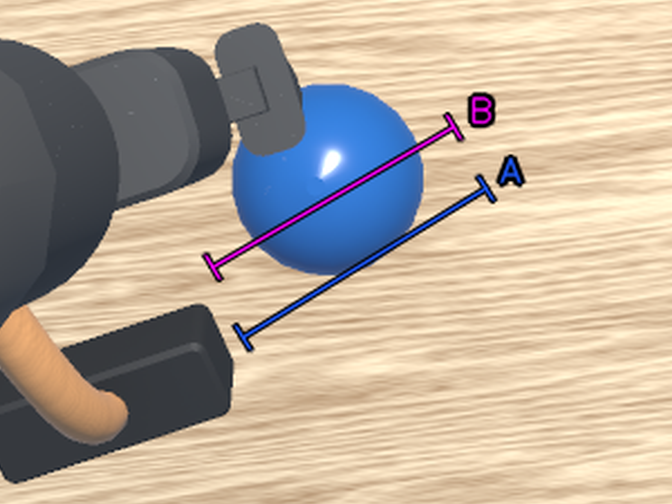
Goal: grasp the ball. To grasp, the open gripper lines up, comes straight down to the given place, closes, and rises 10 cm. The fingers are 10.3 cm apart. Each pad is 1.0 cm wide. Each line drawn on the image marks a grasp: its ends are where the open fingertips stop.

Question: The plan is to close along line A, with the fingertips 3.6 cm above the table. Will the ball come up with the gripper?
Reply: No.
